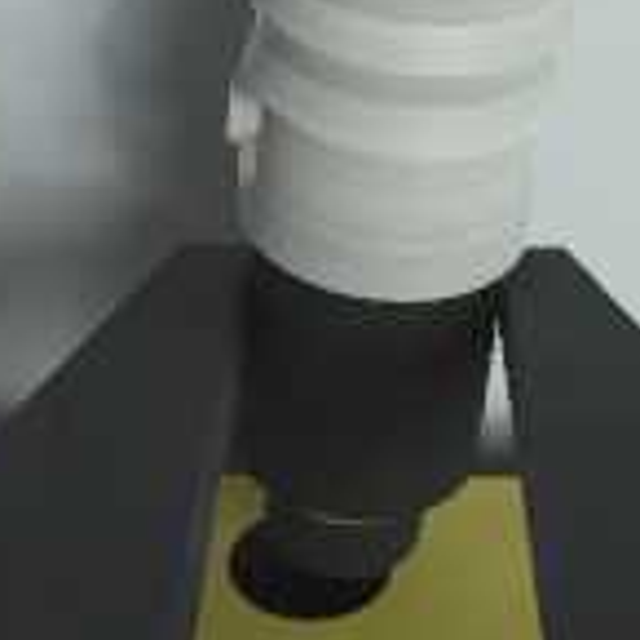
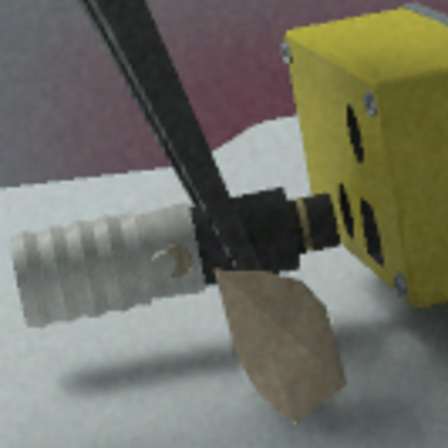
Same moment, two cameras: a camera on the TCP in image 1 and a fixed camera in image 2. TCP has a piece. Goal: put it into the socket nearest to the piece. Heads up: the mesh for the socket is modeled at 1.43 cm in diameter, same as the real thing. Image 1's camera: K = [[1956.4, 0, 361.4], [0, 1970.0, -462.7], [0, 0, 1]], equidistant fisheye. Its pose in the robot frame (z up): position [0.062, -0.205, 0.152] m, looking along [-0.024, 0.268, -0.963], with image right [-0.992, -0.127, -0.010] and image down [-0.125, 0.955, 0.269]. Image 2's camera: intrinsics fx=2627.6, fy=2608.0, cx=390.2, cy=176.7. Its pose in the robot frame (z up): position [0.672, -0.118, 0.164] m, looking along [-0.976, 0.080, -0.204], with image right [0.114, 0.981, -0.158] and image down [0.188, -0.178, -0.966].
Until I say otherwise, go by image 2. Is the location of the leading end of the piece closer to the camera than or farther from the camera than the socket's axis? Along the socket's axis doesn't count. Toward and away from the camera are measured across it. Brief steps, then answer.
Image 2: tip at [334, 219], socket at [346, 211]
Image 1: tip at [341, 527], socket at [310, 563]
Let g be the gap along the axis, d the offset away from image 2's camera, and s the offset downward in image 2
s ≈ 1.3 mm
In image 2 it looks 3.1 mm out along the axis: 0.98 g + 0.18 d = 3.1
In image 1 it looks 2.8 mm across the axis (right is positive): 0.98 d - 0.18 s = 2.8
Solving: g = 2.6 mm, d = 3.1 mm
So: farther
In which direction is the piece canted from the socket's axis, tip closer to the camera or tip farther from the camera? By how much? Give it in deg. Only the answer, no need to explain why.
closer, 6°
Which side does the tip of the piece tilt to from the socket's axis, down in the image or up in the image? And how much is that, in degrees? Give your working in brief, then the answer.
Tip at [334, 219]
50 mm back along its center line: [131, 259]
If it were straight, that would be at [133, 261]
The difference has a component of 1.5 px up in the image
At about 4.14 px/mm, that's 1.5 / 4.14 = 0.4 mm
Its back end leans asin(0.4 / 50) = 0° that way
So: 0°
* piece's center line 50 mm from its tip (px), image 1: [406, 40]
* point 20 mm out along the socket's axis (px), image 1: [307, 394]
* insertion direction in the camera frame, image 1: [-0.01, 0.96, 0.27]
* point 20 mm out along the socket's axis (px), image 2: [266, 227]
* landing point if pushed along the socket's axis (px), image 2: [345, 217]
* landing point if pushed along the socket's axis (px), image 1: [341, 548]
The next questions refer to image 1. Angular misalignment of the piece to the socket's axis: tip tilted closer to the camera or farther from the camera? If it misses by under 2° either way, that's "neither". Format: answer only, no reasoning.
neither
